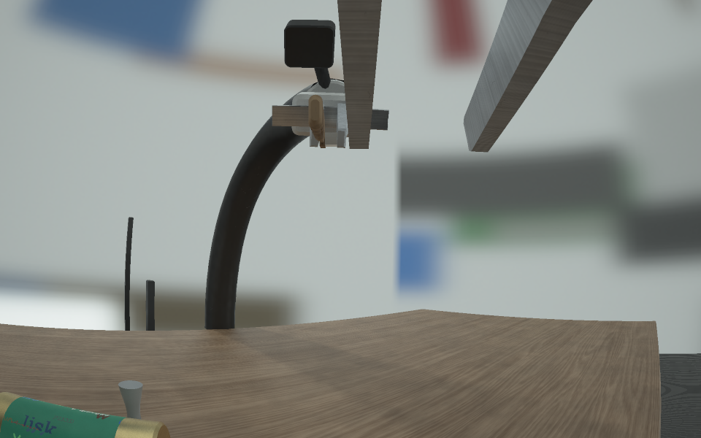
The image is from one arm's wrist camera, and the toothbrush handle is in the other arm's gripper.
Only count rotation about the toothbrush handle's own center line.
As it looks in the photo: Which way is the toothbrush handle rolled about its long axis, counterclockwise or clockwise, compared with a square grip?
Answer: counterclockwise
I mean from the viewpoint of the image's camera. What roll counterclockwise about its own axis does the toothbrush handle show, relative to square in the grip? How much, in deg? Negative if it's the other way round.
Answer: 3
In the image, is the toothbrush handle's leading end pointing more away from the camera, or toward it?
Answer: toward
